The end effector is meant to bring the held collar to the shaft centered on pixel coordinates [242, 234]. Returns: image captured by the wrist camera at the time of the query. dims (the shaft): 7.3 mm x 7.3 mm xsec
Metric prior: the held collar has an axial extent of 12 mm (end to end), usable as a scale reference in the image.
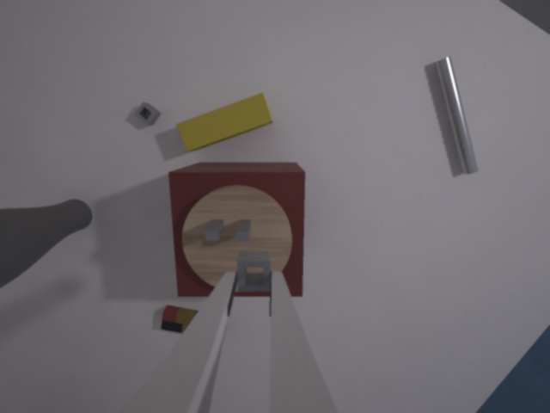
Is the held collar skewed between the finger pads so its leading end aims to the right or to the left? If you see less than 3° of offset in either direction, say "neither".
neither

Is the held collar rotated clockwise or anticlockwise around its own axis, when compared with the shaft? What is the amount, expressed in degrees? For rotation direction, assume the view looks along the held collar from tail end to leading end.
0°
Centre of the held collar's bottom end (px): (255, 264)
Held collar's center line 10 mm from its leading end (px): (254, 274)
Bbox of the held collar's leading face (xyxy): [239, 250, 270, 278]
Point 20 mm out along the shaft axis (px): (238, 247)
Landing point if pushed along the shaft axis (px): (259, 238)
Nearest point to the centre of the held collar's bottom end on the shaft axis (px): (234, 260)
